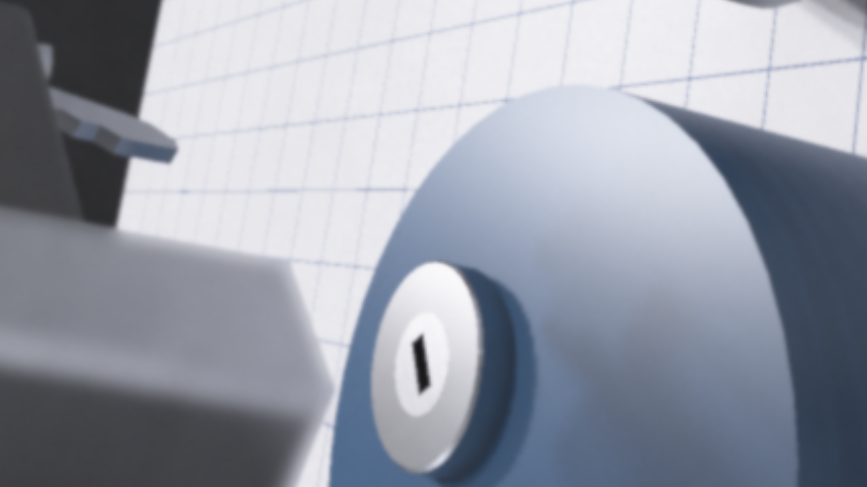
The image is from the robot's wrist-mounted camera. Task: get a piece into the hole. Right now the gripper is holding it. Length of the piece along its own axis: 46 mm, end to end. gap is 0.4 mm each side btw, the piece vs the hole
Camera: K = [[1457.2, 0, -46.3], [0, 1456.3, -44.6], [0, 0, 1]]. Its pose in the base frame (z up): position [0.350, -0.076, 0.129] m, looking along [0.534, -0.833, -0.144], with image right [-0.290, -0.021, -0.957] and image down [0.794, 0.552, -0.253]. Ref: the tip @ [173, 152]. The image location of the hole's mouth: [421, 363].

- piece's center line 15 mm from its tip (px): [59, 112]
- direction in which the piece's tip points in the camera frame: [0.91, 0.34, 0.23]
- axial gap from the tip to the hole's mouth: 37.9 mm
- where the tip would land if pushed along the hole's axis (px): [464, 225]
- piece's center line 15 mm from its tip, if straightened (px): [52, 122]

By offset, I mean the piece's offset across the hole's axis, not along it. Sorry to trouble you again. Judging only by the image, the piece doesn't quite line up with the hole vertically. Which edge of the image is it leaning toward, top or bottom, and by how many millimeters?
Top, 17.5 mm

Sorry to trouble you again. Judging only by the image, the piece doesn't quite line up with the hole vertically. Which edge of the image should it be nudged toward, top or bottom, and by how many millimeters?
Bottom, 17.5 mm

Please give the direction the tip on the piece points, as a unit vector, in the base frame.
[0.13, -0.03, -0.99]

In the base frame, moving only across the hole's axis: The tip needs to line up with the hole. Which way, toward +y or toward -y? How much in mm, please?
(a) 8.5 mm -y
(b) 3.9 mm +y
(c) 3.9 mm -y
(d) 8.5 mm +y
d

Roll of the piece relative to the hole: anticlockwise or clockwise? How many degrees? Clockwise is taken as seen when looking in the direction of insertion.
anticlockwise, 24 degrees

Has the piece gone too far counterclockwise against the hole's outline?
Yes

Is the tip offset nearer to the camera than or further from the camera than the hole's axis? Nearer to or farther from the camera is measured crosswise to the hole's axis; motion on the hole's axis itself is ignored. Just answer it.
nearer

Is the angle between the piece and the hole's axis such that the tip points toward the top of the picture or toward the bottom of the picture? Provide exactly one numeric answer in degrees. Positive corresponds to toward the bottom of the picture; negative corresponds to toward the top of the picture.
+5

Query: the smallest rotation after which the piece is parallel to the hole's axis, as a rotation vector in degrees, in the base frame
[1, 7, 0]

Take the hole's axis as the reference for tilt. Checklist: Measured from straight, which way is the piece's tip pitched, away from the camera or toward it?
The tip is pitched 6° away from the camera.

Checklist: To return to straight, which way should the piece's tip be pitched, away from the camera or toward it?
The tip should be pitched 6° toward the camera.
